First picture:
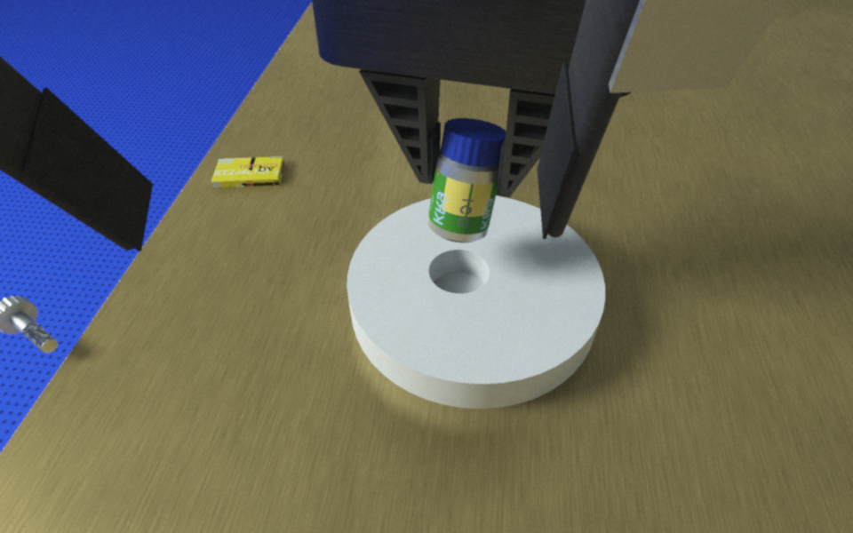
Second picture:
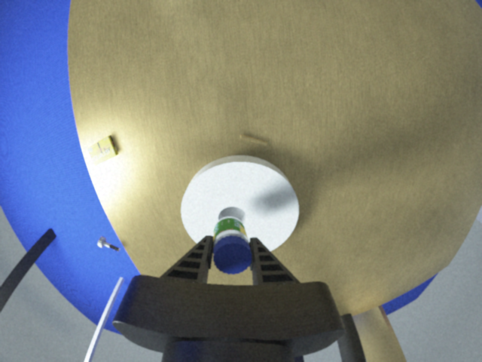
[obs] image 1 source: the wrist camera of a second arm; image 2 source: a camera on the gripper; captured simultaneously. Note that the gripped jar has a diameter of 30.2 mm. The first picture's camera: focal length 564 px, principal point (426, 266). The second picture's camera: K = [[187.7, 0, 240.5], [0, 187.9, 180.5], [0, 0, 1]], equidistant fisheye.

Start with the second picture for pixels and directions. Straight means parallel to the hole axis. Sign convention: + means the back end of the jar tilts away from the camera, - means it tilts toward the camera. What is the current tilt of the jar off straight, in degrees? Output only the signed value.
-15
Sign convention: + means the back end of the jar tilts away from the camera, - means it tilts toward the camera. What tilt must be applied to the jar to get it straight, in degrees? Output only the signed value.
+15
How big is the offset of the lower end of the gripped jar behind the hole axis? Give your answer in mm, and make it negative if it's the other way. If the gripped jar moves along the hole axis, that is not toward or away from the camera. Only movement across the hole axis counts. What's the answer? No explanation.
-4
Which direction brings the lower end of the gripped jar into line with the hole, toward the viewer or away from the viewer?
away
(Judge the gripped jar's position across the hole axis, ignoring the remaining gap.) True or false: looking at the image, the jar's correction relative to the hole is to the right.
True
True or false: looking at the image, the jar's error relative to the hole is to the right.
False
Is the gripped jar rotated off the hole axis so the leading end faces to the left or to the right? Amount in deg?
4 degrees left
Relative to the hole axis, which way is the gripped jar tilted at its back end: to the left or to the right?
right
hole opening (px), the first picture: (459, 270)
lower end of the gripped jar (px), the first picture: (457, 229)
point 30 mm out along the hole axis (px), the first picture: (460, 227)
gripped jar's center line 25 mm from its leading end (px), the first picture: (465, 183)
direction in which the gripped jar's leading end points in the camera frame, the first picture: [-0.14, 0.83, 0.54]
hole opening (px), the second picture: (232, 218)
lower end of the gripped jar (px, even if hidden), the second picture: (229, 229)
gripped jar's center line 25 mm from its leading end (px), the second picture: (230, 242)
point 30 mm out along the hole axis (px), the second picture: (231, 237)
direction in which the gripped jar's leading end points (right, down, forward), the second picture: [-0.11, -0.18, 0.98]
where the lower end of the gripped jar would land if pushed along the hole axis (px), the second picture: (230, 215)
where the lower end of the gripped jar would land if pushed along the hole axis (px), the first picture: (455, 263)
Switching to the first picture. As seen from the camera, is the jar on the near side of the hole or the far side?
far
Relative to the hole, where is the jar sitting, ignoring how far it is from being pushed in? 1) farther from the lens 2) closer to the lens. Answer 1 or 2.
1
